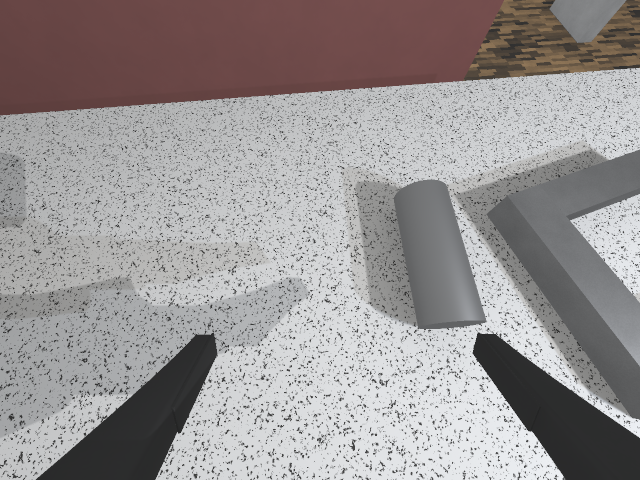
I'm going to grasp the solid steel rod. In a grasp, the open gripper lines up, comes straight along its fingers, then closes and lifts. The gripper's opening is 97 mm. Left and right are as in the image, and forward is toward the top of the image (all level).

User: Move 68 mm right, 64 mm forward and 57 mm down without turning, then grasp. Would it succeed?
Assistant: Yes.

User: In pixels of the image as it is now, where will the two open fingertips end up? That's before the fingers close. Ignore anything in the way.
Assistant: (363, 246) and (509, 246)

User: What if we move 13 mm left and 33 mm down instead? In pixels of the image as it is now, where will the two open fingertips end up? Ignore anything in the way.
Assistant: (212, 348) and (412, 347)

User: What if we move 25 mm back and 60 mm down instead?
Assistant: (246, 399) and (427, 399)
